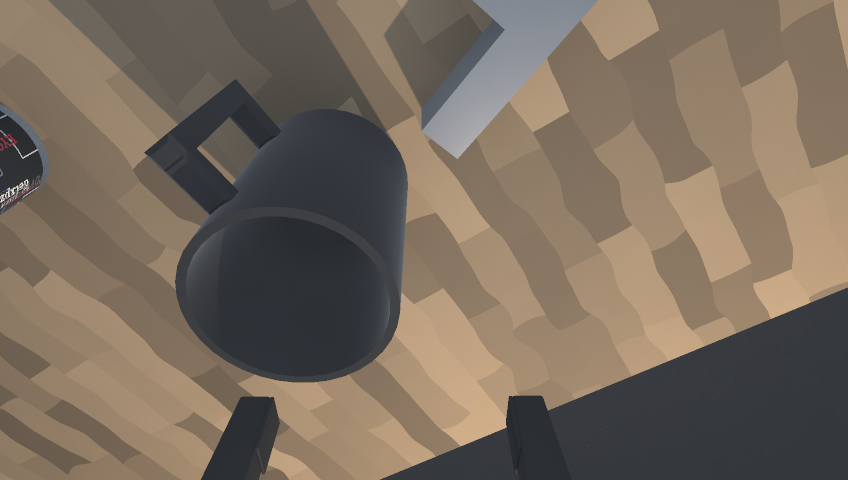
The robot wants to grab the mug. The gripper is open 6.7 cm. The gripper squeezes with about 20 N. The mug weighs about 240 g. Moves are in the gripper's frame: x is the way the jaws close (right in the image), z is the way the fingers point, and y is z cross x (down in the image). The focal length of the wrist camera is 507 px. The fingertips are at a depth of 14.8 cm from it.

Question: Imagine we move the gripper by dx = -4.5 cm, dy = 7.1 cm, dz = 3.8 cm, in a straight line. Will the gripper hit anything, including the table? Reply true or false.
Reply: false
